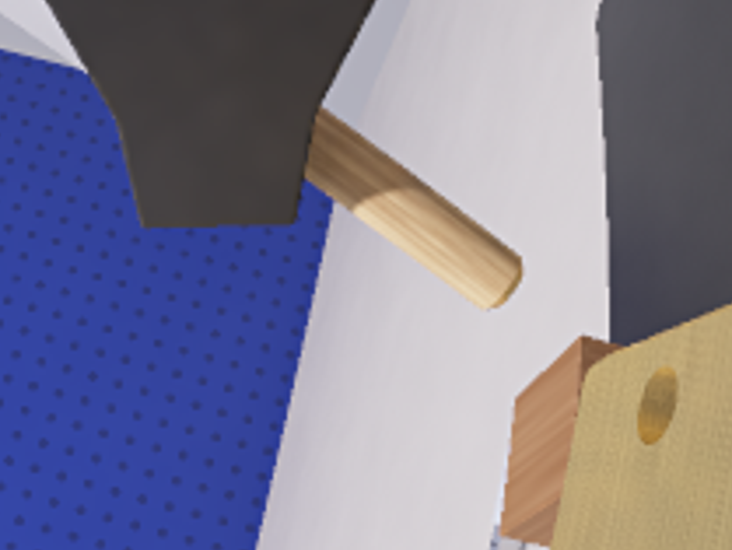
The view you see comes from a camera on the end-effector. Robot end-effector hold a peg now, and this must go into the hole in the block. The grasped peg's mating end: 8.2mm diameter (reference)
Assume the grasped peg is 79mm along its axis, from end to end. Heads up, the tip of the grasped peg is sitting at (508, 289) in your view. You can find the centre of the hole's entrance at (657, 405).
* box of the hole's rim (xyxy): [637, 365, 678, 445]
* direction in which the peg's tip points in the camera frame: [0.81, 0.59, 0.04]
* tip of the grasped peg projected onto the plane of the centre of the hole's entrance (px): (633, 326)
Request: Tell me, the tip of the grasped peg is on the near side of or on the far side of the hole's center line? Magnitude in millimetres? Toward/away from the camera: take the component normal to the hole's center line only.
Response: far side, 12.8 mm
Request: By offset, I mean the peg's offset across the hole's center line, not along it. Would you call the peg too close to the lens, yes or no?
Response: No
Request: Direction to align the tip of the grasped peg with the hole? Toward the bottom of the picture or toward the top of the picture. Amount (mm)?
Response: down, 8.2 mm
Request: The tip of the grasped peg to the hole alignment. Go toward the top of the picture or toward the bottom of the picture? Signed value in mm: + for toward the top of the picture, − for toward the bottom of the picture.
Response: -8.2
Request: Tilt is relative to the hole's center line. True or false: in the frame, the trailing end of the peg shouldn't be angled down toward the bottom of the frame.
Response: False
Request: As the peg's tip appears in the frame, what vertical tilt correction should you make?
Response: Tip tilted up
